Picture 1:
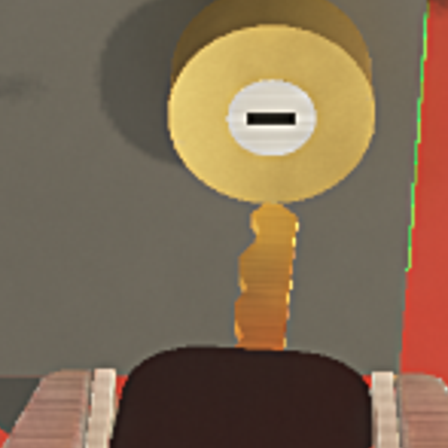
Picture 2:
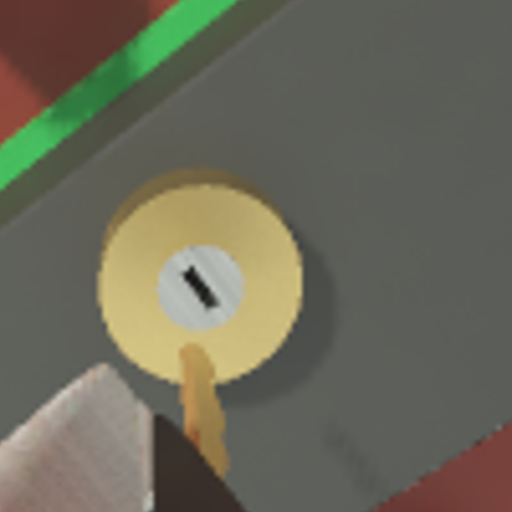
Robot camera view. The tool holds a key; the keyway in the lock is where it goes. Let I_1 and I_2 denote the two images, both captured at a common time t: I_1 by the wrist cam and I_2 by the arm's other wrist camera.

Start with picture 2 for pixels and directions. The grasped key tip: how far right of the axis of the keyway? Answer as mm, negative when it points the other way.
-1.7
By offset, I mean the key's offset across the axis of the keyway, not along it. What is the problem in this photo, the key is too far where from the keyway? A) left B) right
A
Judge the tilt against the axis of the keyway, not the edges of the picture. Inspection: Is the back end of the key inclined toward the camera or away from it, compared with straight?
The back end is inclined 6° away from the camera.
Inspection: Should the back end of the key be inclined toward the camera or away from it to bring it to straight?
The back end should be inclined 6° toward the camera.
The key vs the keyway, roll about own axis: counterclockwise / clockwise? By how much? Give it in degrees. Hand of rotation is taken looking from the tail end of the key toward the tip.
Clockwise, 1°
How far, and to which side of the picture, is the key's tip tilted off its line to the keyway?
2° to the right
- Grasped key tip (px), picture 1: (272, 209)
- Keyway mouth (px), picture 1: (271, 118)
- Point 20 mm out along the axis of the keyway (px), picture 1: (272, 197)
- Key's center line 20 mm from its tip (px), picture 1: (261, 293)
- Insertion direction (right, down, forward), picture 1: [0.00, -0.67, 0.75]
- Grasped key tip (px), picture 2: (199, 355)
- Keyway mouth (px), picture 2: (200, 288)
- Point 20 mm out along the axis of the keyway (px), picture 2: (208, 332)
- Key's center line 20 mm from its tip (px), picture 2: (205, 427)
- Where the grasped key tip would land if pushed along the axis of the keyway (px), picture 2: (190, 297)
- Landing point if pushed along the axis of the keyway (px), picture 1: (270, 106)
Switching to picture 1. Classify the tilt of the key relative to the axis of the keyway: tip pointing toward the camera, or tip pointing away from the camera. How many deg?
Away, 4°
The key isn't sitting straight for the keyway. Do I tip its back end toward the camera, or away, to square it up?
Away
